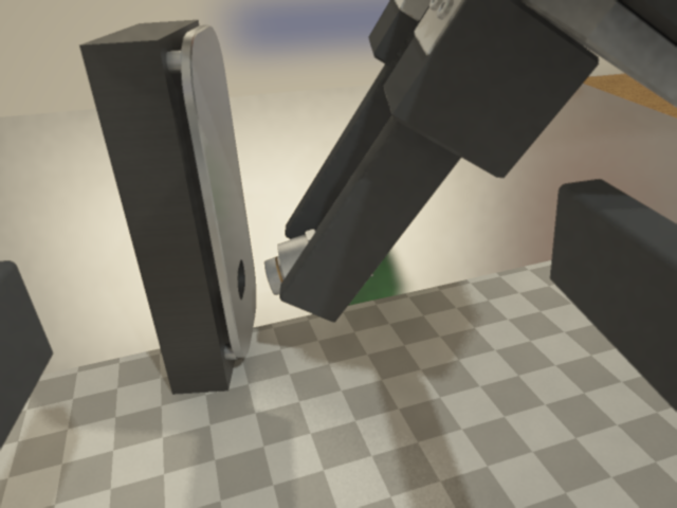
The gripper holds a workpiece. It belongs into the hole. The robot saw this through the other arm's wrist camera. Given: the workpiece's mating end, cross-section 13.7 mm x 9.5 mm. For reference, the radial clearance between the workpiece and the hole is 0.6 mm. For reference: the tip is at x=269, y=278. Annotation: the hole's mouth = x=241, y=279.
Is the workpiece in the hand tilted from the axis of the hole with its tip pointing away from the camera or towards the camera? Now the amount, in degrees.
0°

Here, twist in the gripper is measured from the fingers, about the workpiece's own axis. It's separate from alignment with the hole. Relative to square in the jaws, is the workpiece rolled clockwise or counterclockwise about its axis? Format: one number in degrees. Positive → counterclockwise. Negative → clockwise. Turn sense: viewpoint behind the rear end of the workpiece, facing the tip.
-4

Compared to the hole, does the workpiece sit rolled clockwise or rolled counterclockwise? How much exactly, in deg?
counterclockwise, 2°

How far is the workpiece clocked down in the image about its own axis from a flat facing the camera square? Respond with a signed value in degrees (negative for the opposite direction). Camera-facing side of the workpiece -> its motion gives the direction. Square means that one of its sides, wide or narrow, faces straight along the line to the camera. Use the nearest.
31

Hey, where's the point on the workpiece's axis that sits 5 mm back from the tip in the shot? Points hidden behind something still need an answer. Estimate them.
x=284, y=273

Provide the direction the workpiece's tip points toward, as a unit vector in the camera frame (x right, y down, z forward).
[-0.95, 0.32, -0.01]

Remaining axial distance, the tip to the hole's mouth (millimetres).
8.7 mm

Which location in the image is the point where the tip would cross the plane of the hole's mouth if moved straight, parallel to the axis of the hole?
x=241, y=279

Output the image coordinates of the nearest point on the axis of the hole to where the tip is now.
x=269, y=277

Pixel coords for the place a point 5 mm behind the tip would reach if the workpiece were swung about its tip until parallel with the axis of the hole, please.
x=285, y=277
